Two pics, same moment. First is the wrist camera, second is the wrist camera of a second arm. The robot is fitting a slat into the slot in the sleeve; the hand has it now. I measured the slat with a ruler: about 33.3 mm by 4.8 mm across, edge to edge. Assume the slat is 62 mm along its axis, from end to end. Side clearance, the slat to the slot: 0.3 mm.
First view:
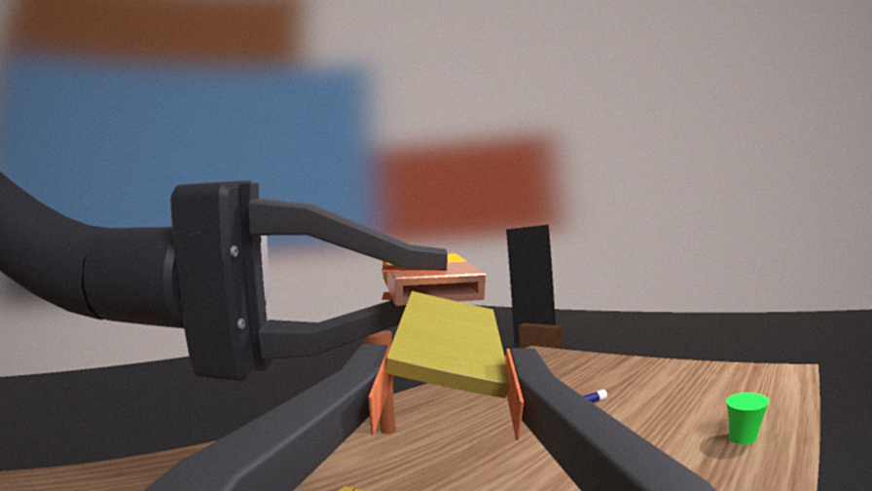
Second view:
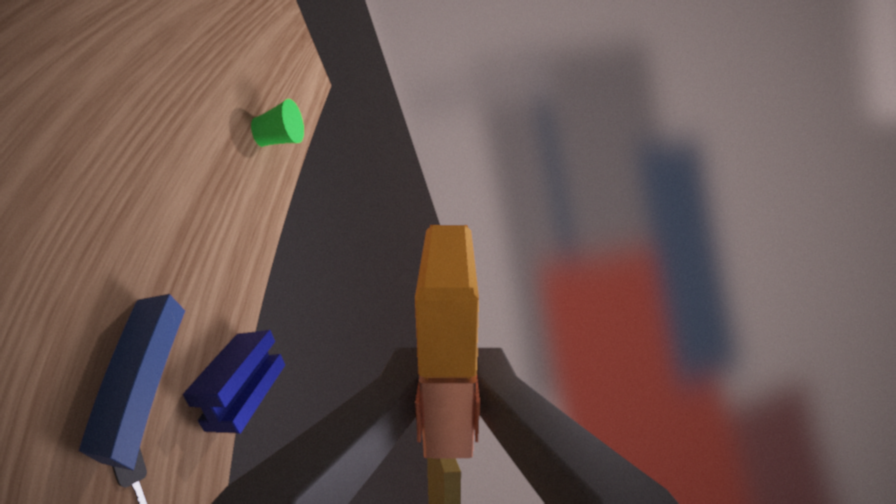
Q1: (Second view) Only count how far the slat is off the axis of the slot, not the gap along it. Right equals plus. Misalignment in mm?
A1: -2.3 mm
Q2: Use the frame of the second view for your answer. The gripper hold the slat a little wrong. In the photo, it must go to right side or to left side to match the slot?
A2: Right side
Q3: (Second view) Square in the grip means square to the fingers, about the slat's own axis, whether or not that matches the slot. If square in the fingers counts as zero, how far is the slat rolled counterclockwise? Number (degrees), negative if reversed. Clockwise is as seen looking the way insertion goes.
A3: -12
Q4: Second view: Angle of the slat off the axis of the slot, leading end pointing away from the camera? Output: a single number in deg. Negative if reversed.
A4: 17
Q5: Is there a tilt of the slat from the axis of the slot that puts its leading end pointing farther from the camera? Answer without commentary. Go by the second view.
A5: Yes
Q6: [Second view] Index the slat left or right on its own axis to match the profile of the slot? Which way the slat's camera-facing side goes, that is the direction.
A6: Left
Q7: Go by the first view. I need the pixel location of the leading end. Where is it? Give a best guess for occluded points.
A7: (451,306)
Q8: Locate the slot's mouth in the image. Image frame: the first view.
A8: (441,289)
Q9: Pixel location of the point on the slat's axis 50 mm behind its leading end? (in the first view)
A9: (448,360)
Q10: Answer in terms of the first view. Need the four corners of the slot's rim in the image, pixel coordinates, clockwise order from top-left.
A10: (402,285), (478,281), (478,293), (402,297)
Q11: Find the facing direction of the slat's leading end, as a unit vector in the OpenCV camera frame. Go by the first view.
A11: [0.05, -0.18, 0.98]
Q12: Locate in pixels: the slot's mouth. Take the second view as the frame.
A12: (449,405)
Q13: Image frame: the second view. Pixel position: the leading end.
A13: (441,442)
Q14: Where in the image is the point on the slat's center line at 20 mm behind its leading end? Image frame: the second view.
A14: (442,492)
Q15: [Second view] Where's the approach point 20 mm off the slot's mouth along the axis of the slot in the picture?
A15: (449,450)
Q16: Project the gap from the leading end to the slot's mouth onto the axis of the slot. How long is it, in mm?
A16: 16.1 mm
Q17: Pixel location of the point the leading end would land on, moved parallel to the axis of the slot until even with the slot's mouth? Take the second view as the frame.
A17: (441,405)
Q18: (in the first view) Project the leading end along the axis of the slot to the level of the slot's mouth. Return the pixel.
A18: (441,294)
